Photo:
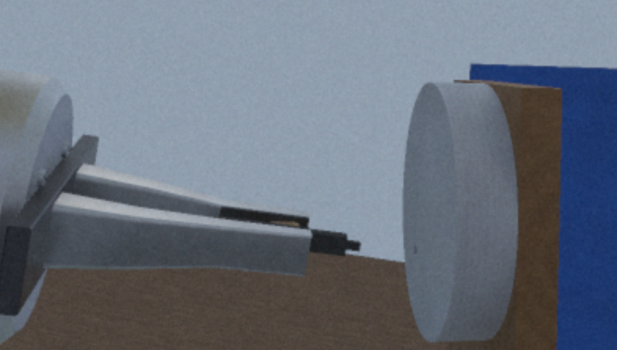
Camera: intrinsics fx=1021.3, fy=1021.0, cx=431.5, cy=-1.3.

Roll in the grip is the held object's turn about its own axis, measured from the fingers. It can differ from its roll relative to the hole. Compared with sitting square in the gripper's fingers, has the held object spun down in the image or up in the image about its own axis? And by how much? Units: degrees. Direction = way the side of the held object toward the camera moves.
Hard to tell from this view: probably between 34° up and 25° down. A closer look or another angle would help.
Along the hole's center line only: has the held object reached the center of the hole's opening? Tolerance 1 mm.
No
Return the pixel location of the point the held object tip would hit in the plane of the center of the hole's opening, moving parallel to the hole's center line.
(414, 245)
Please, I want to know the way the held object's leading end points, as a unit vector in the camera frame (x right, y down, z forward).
[0.97, 0.17, 0.17]
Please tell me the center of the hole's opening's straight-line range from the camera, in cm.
33.4 cm
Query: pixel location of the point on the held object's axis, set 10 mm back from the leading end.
(328, 242)
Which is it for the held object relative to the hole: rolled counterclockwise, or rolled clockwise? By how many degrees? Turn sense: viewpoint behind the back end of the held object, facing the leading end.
Hard to tell from this view: somewhere between 34° clockwise and 26° counterclockwise. I'd look again from closer, or from another side.
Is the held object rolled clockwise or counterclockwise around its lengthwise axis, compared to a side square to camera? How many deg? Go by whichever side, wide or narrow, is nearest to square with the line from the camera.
Hard to tell from this view: probably between 36° clockwise and 24° counterclockwise. I'd look again from closer, or from another side.
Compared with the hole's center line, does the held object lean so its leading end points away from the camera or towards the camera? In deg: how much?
Hard to tell from this view: probably between 28° towards and 4° away. I'd look again from closer, or from another side.
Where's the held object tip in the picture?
(359, 246)
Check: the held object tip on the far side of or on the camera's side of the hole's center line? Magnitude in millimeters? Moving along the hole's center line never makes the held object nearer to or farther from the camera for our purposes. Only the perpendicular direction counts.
Unclear from this view: probably between 1.0 mm to the camera's side and 9.0 mm to the far side. I'd look again from closer, or from another side.
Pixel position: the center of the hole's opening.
(415, 250)
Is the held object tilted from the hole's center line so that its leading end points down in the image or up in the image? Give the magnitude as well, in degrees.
8° down
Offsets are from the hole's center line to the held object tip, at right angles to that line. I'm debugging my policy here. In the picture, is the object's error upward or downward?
Upward
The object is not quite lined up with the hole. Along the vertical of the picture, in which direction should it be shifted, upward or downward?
Downward
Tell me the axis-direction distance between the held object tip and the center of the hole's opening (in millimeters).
17.5
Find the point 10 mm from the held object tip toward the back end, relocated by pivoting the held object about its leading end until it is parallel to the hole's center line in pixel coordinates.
(328, 246)
